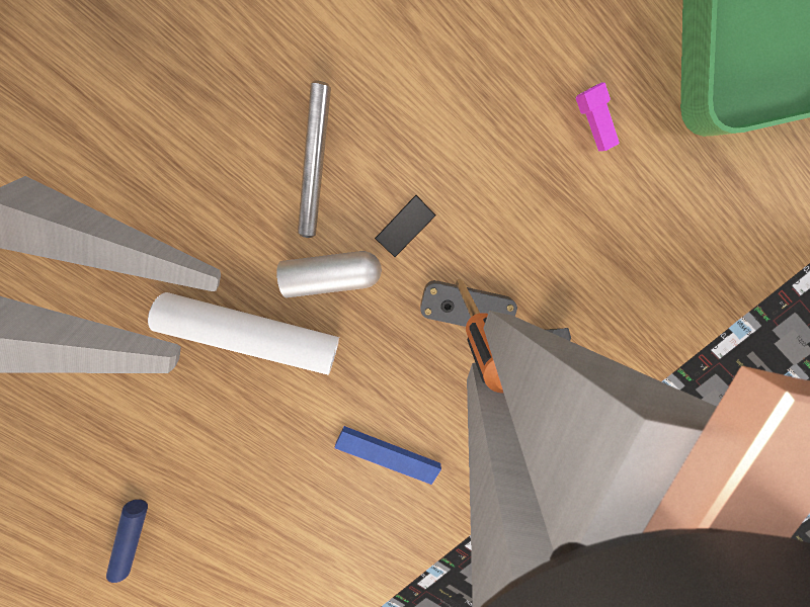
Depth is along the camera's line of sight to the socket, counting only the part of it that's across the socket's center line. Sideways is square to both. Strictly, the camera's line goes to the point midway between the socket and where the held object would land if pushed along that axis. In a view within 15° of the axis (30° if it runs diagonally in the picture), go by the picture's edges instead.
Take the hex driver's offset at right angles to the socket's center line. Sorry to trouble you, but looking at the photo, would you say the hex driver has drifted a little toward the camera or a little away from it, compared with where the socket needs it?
toward
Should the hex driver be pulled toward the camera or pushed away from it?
pushed
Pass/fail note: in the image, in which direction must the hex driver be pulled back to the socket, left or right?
Left
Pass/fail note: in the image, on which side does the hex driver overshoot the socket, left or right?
Right
